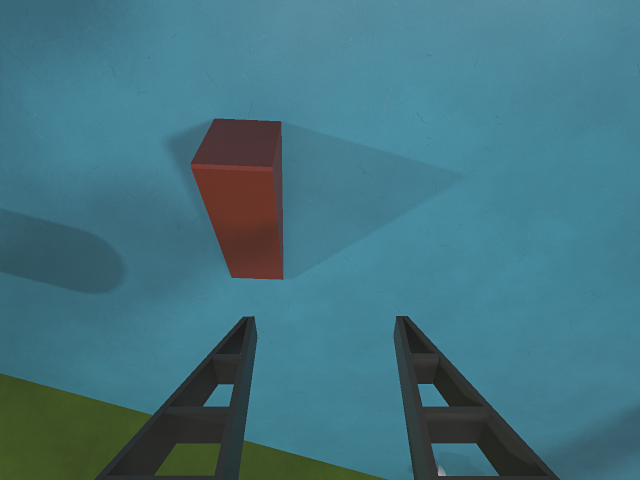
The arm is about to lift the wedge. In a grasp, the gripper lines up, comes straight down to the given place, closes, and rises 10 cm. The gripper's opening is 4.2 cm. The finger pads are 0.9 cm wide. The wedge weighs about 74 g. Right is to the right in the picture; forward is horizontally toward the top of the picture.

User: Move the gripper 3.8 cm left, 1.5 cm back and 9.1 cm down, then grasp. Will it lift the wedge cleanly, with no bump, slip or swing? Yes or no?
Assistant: Yes

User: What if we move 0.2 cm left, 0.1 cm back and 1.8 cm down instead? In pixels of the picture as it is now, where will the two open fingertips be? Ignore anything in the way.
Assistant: (258, 286) and (382, 286)

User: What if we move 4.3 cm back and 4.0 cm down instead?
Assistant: (277, 321) and (372, 321)

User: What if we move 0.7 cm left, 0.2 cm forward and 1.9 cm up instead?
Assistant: (219, 376) and (377, 376)

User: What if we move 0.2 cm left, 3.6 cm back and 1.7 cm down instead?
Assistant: (264, 353) and (372, 353)

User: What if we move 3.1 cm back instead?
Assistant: (264, 385) and (385, 385)

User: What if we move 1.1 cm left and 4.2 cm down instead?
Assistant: (242, 240) and (351, 240)

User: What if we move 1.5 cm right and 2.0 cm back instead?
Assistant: (306, 366) and (433, 365)
